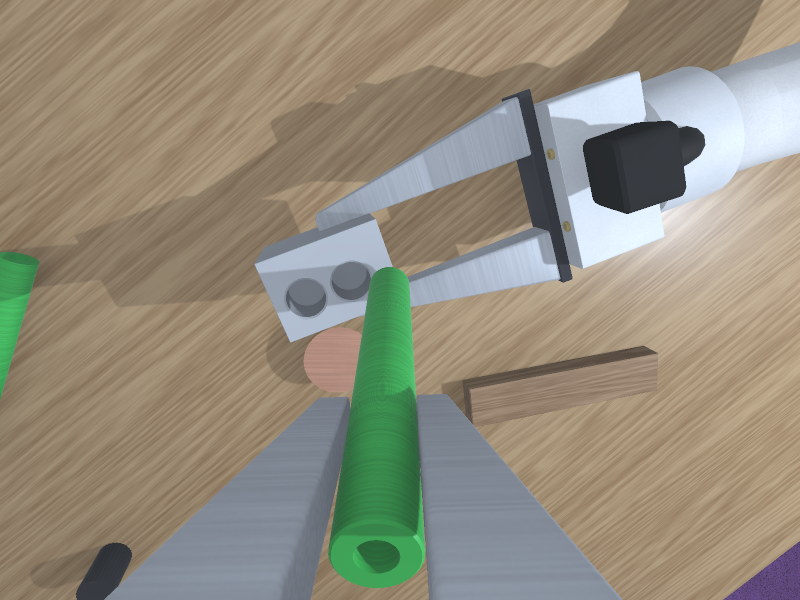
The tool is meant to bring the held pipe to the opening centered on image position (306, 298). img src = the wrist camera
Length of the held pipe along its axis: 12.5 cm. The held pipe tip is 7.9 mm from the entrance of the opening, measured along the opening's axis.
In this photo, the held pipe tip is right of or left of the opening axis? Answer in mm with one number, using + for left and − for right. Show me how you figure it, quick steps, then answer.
Tip at (389, 285), opening at (306, 298)
Gap along the axis ≈ 7.9 mm
Pushed straight in, it lands at (386, 281)
Its miss has a component of 82.5 px right
Scale that way ≈ 2.35 px/mm
Offset = 82.5 / 2.35 = 35.1 mm
Final answer: -35.1

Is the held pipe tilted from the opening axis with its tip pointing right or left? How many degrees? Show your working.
Tip at (389, 285)
50 mm back along its center line: (386, 343)
If it were straight, that would be at (413, 324)
The difference has a component of 30.0 px left
At about 3.16 px/mm, that's 30.0 / 3.16 = 9.5 mm
Its rear end leans asin(9.5 / 50) = 11° that way, so its tip points right
Final answer: 11 deg right

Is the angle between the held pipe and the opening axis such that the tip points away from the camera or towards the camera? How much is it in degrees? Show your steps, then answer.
If it were straight, the held pipe would be seen about 17° from end-on
It's seen about 22° from end-on
Its rear end leans 22 - 17 = 5° away from the camera, so its tip points towards the camera
Final answer: 5 deg towards
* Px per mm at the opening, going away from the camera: 2.3
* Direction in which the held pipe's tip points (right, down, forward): [0.00, -0.40, 0.92]
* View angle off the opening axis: 16 deg
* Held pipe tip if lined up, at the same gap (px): (305, 304)
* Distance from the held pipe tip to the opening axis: 35.1 mm
